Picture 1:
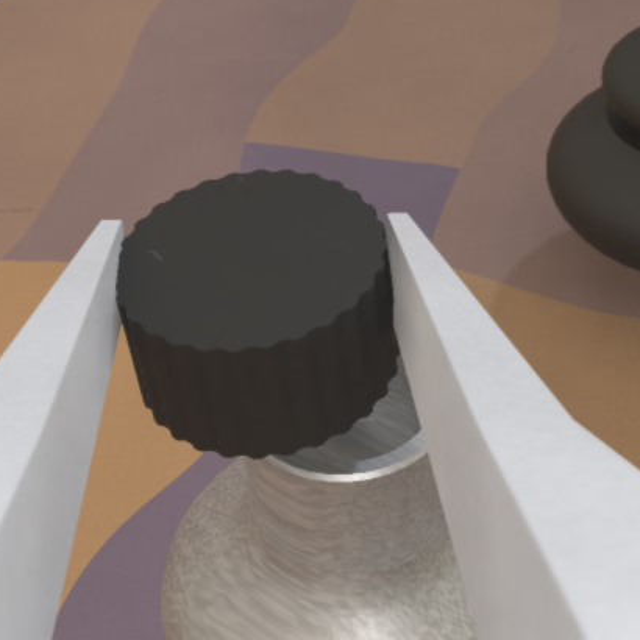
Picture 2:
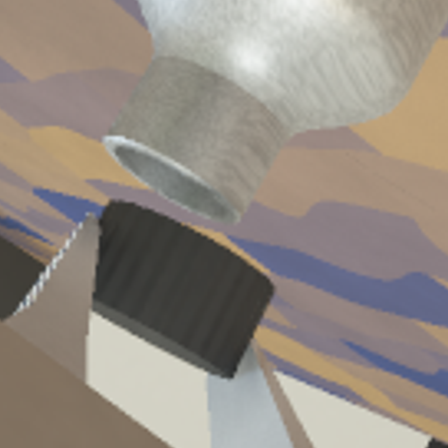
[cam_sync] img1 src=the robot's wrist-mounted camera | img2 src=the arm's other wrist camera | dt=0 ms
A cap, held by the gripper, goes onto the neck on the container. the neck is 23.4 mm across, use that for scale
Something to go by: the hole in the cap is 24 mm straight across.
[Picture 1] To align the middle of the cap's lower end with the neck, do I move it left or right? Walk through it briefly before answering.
Leading end at (268, 357), neck at (344, 394)
Gap along the axis ≈ 6.3 mm
Pushed straight on, it lands at (274, 401)
Its miss has a component of 70.5 px left
Scale that way ≈ 9.35 px/mm
Offset = 70.5 / 9.35 = 7.5 mm
Answer: Right
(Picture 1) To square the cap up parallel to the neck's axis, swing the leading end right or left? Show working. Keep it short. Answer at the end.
Leading end at (268, 357)
10 mm back along its center line: (254, 284)
If it were straight, that would be at (259, 282)
The difference has a component of 4.6 px left
At about 9.92 px/mm, that's 4.6 / 9.92 = 0.5 mm
Its tail end leans asin(0.5 / 10) = 3° that way, so its leading end points right
Answer: Left
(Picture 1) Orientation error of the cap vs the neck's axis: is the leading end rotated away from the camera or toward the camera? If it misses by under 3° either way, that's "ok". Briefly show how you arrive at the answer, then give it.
If it were straight, the cap would be seen about 48° from end-on
It's seen about 47° from end-on
Its tail end leans 48 - 47 = 1° toward the camera, so its leading end points away from the camera
Answer: ok
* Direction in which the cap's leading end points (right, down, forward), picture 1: [0.14, 0.84, 0.53]
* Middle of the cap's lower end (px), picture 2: (190, 247)
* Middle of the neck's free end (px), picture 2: (169, 183)
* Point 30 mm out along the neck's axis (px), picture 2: (61, 363)
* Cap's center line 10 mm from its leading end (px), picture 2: (158, 308)
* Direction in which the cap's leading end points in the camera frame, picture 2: [0.46, -0.86, 0.22]
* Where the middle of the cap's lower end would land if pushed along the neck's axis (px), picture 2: (211, 210)
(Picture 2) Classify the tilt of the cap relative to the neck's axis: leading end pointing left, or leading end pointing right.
Left
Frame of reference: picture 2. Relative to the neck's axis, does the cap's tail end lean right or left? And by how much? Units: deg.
Right, 3°
